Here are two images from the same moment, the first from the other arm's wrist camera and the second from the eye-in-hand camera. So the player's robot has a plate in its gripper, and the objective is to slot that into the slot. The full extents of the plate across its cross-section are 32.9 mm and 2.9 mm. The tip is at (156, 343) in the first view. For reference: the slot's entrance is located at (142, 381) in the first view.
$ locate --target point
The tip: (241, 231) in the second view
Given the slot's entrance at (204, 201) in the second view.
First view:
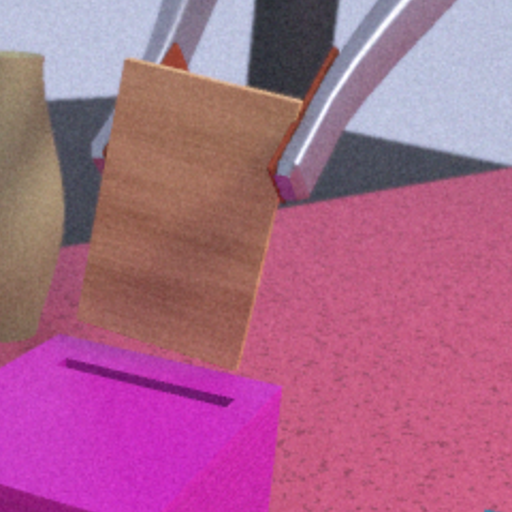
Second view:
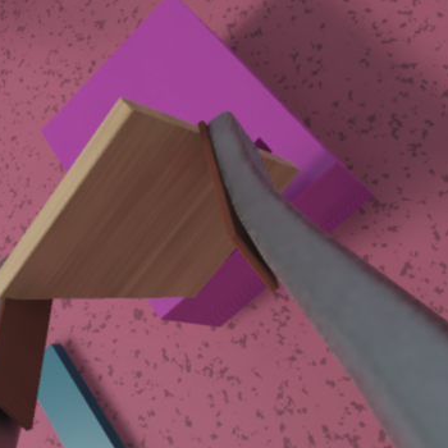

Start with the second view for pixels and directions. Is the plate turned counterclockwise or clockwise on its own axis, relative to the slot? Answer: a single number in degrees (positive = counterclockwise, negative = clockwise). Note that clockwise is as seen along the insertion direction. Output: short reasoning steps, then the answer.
Across its tip, its midline runs from (190, 292) to (295, 165)
Matched to the slot, that would run from (185, 286) to (301, 170)
So it's rolled about 6° counterclockwise
Answer: 6

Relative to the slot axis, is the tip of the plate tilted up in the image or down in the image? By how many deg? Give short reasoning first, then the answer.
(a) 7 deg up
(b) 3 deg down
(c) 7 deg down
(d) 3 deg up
Tip at (241, 231)
50 mm back along its center line: (62, 203)
If it were straight, that would be at (88, 164)
The difference has a component of 46.8 px down in the image
At about 7.58 px/mm, that's 46.8 / 7.58 = 6.2 mm
Its back end leans asin(6.2 / 50) = 7° that way, so its tip points up in the image
Answer: a

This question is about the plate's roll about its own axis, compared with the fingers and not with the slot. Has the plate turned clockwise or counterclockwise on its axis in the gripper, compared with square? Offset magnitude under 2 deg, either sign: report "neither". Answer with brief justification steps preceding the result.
Across its tip, its midline runs from (190, 292) to (295, 165)
Square in the fingers, that would run from (179, 274) to (310, 182)
So it's rolled about 15° counterclockwise
Answer: Counterclockwise

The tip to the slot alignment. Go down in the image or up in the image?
Up

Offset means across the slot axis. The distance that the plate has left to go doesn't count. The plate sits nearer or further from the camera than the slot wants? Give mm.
Nearer, 11.6 mm.

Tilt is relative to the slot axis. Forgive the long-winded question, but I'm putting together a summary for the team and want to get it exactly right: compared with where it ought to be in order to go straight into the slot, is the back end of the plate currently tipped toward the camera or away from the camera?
Away

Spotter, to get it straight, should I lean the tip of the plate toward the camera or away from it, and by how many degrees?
Away from the camera, 2°
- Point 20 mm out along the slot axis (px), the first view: (150, 276)
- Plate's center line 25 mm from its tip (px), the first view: (182, 219)
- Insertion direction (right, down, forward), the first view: [-0.07, 0.95, 0.29]
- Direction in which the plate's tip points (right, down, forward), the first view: [-0.20, 0.93, 0.31]
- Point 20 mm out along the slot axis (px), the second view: (155, 178)
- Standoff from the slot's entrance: 3.1 mm
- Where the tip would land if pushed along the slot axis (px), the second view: (247, 233)
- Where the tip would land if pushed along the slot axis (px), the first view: (155, 358)

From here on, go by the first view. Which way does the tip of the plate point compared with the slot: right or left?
Left
